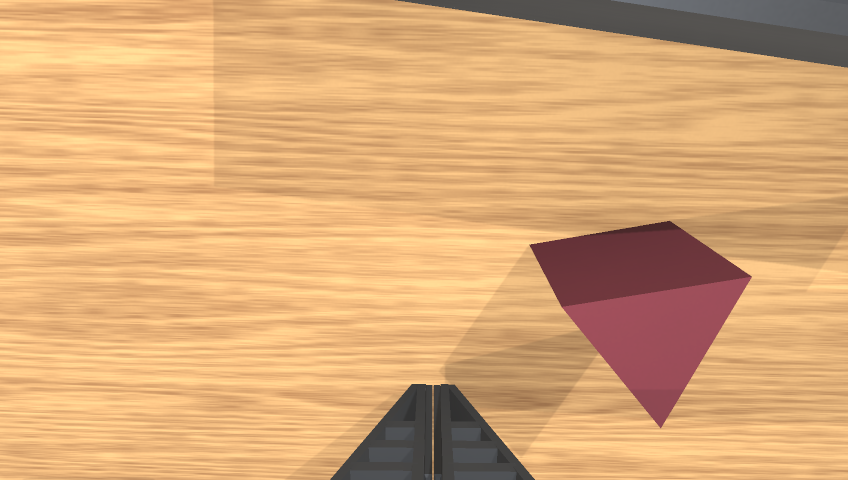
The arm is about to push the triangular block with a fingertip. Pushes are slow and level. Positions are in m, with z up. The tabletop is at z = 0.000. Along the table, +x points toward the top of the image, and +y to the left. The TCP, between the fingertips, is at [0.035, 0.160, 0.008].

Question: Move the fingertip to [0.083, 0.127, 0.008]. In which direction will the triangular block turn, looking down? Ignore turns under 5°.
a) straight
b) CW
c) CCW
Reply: b

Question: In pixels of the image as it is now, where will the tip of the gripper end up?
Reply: [567, 247]

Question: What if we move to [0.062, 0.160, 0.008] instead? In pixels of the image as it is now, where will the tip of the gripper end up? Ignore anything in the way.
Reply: [433, 318]
